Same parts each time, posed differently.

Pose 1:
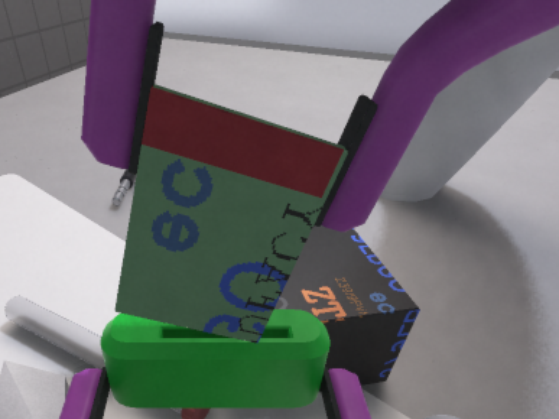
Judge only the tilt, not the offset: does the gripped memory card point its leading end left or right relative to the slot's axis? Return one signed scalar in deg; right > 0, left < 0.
-16
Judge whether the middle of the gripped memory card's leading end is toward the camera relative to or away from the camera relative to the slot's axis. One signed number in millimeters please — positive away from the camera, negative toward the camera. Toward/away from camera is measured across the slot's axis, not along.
-8
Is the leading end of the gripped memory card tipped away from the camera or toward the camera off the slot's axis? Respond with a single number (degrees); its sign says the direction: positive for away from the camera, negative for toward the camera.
0
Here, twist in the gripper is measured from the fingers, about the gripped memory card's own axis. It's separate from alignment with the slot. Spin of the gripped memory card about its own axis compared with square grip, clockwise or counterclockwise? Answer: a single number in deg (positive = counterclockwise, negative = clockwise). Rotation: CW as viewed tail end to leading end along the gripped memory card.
0
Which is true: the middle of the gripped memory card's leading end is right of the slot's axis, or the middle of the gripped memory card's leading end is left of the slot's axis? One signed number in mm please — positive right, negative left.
-7
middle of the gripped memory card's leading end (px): (188, 324)
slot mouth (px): (225, 331)
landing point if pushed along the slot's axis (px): (190, 359)

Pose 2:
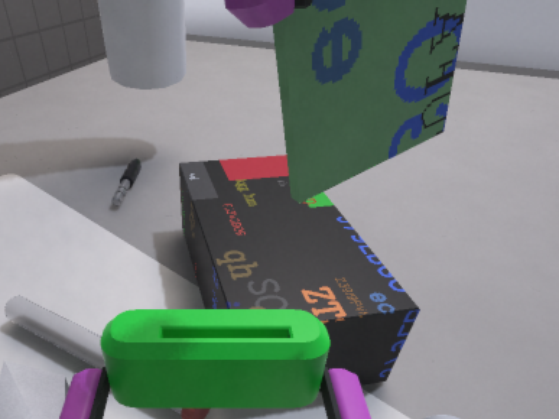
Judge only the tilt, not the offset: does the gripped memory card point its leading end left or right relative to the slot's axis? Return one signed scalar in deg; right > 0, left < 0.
12
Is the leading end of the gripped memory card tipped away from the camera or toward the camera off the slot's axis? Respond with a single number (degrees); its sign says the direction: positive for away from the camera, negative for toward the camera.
11
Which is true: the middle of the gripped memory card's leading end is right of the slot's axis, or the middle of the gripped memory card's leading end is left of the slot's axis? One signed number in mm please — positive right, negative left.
19
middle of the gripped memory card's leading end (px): (368, 165)
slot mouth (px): (225, 331)
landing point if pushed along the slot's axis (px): (328, 335)

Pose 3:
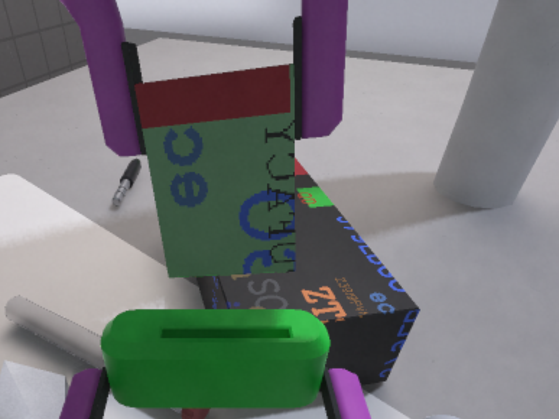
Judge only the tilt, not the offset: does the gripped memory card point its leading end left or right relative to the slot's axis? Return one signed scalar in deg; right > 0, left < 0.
6
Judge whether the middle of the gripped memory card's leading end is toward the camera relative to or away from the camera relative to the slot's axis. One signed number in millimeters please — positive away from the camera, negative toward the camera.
7
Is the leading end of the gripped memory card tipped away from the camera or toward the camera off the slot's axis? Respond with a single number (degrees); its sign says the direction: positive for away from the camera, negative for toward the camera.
-9
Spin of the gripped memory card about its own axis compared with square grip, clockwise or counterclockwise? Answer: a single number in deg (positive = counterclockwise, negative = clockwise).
0
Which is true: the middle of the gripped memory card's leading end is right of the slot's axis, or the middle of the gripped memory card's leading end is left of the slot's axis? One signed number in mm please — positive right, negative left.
1
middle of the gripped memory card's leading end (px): (230, 273)
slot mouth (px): (225, 331)
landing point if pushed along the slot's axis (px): (229, 310)

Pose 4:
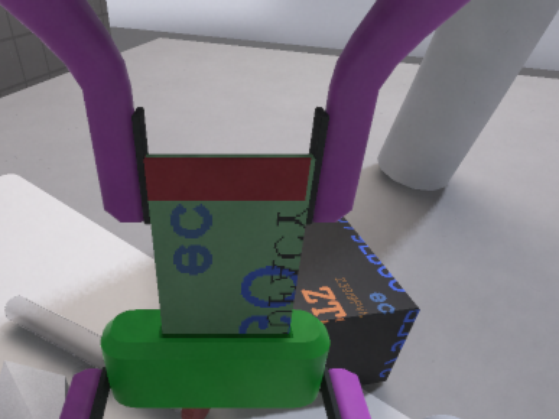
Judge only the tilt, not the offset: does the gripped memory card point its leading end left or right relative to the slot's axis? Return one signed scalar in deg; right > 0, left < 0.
0
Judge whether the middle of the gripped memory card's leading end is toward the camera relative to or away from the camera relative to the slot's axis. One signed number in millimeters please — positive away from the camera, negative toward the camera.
0
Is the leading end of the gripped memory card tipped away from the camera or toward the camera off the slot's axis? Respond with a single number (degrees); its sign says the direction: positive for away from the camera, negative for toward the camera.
0
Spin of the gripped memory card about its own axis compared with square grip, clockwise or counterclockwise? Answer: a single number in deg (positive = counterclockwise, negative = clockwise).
0
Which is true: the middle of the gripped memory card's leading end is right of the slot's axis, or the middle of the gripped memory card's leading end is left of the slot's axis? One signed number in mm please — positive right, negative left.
0
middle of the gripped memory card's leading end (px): (225, 330)
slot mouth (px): (225, 331)
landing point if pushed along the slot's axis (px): (225, 331)

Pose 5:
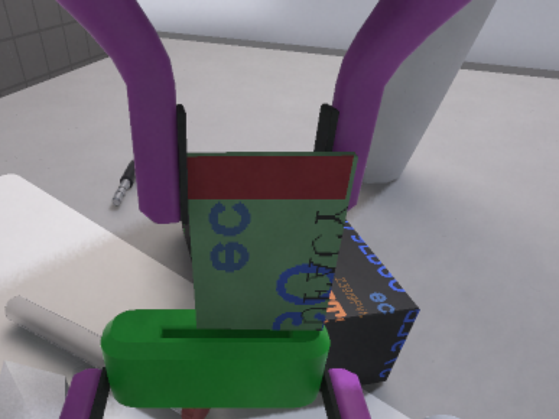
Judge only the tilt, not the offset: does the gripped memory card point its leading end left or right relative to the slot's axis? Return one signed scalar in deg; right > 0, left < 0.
1
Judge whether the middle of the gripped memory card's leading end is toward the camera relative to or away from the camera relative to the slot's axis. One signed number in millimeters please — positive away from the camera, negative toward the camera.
2
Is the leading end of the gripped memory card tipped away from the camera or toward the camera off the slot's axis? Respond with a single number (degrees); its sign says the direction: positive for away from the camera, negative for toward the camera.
2
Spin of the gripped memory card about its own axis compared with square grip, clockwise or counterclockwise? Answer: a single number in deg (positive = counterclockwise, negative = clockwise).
-10
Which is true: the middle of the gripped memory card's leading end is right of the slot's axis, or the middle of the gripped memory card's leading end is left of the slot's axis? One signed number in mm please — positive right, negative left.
6
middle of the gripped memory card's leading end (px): (258, 326)
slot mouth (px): (225, 331)
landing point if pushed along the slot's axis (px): (258, 328)

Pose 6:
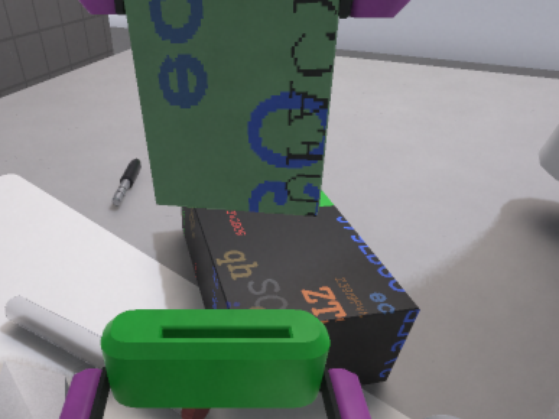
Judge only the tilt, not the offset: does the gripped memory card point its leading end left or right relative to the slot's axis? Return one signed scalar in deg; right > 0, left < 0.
4
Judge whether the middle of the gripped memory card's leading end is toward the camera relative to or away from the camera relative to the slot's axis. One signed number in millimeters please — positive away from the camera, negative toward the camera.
-3
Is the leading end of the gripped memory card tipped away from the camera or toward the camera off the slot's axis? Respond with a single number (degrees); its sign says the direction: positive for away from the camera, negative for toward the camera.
0
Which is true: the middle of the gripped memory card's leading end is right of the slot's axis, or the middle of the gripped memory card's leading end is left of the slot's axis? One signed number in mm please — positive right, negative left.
1
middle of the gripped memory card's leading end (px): (234, 208)
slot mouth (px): (225, 331)
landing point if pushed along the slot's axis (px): (230, 342)

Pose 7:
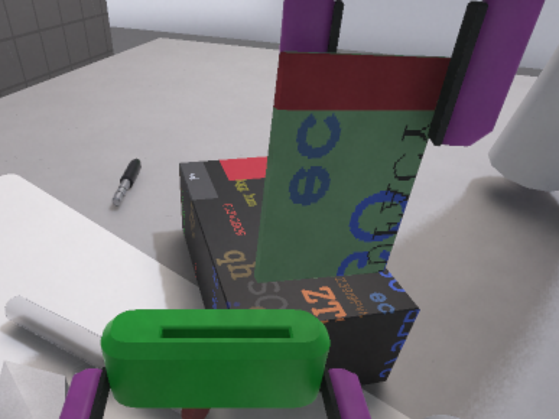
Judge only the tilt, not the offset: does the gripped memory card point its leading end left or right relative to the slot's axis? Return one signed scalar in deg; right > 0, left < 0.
-2
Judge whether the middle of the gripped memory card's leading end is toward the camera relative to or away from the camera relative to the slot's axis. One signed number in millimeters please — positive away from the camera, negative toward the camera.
4
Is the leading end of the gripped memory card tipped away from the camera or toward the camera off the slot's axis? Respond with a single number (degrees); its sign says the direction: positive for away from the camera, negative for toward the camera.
-3
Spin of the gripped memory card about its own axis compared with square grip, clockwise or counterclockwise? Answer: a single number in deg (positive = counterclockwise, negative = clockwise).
24
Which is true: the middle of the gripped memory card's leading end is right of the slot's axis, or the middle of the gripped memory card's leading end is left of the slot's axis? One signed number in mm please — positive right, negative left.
16
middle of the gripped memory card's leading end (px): (320, 274)
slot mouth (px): (225, 331)
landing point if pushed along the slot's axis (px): (310, 326)

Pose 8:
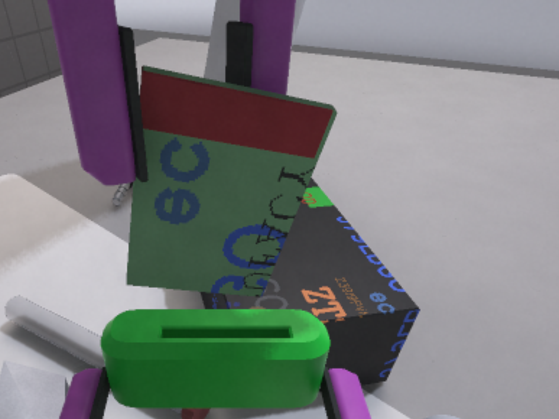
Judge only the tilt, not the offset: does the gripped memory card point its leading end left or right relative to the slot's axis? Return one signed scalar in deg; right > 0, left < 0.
-12
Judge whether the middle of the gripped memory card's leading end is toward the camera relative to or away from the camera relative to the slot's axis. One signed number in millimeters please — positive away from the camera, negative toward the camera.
0
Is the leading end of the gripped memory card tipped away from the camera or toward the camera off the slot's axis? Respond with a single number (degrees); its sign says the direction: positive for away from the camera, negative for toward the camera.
8
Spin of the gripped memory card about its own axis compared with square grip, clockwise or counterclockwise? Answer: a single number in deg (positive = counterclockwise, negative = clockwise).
-21
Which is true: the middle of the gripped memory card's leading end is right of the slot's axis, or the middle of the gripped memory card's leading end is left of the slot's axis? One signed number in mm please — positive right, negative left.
-5
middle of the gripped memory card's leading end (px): (195, 288)
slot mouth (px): (225, 331)
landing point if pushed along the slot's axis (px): (197, 332)
